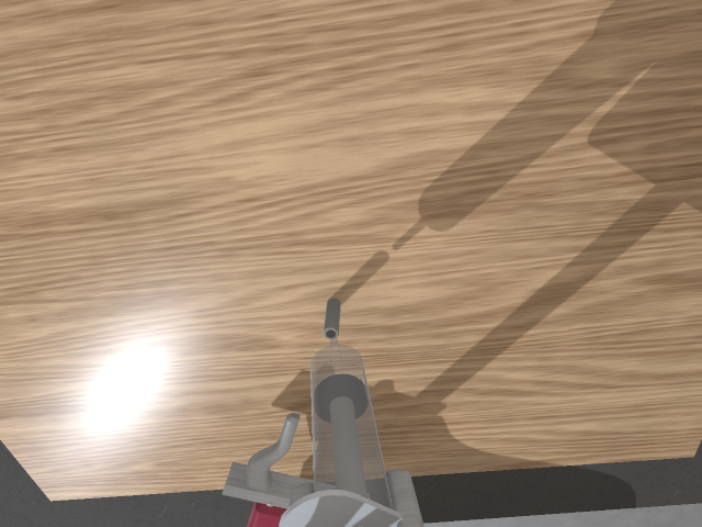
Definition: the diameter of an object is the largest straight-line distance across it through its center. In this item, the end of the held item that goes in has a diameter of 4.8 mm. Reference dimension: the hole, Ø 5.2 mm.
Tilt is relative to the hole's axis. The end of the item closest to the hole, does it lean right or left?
It leans left.
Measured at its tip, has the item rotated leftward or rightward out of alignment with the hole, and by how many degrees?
Leftward, 7°
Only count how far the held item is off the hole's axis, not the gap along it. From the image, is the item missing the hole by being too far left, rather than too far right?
No
